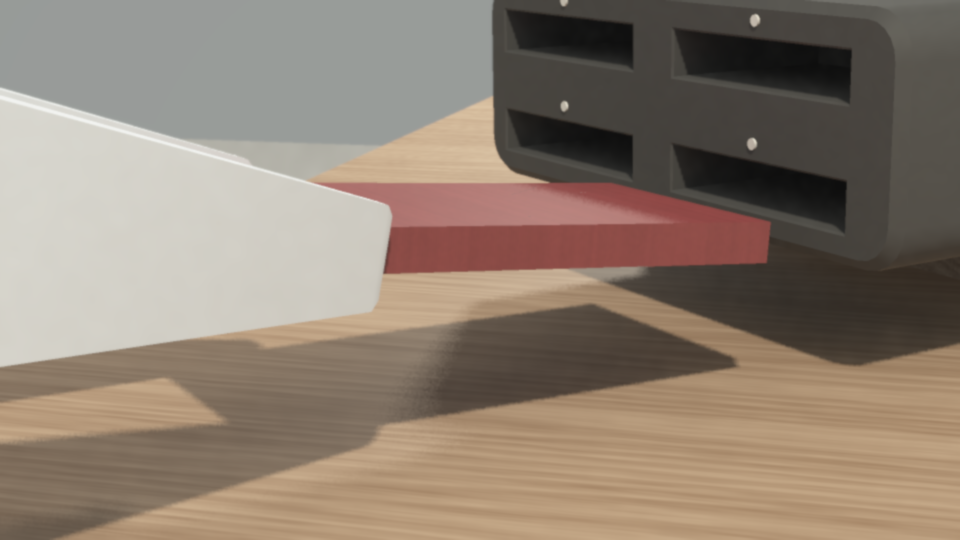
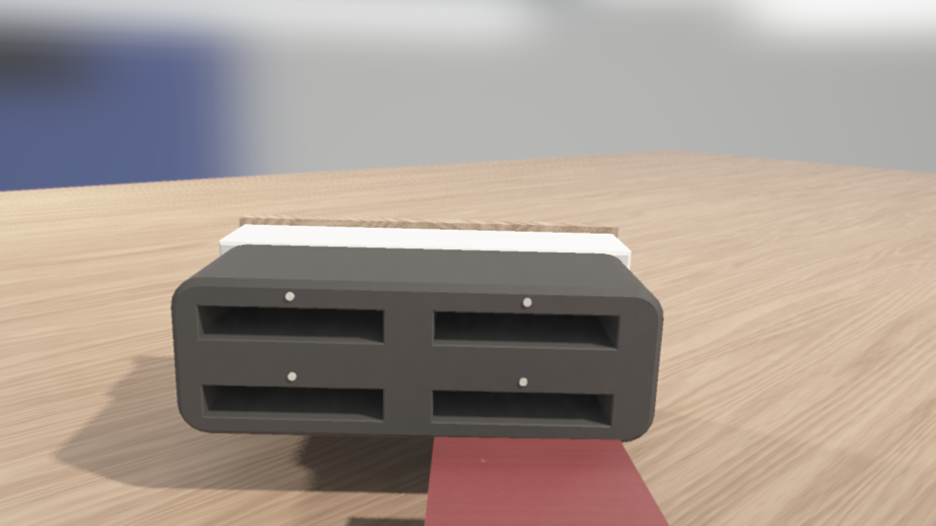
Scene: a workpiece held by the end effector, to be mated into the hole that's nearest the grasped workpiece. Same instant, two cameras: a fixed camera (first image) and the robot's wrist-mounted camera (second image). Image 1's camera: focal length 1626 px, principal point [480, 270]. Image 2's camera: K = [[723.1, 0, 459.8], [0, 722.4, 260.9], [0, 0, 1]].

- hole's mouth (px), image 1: [751, 186]
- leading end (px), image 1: [685, 220]
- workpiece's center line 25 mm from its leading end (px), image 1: [564, 221]
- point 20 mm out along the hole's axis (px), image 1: [660, 198]
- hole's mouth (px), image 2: [521, 408]
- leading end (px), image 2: [526, 451]
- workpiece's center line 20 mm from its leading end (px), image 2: [534, 486]
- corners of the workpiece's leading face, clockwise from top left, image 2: [434, 436], [619, 439], [618, 465], [434, 462]
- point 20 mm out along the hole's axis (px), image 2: [529, 445]
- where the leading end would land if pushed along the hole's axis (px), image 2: [521, 424]
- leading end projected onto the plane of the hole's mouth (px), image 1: [751, 210]
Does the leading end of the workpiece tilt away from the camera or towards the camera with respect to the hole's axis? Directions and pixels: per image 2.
away
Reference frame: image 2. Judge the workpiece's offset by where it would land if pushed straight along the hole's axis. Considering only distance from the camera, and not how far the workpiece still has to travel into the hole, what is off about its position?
It is too far from the camera
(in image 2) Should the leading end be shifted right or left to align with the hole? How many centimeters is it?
0.1 cm right
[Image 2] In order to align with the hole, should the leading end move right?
yes
